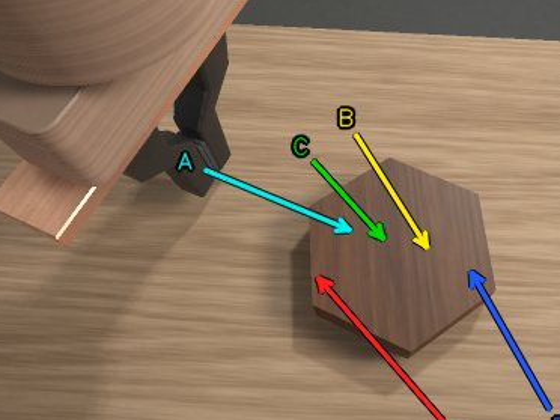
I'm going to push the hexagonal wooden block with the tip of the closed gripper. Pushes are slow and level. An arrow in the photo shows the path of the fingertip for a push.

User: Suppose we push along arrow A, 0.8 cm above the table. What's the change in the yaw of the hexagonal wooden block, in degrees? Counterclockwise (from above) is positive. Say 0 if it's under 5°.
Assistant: 0
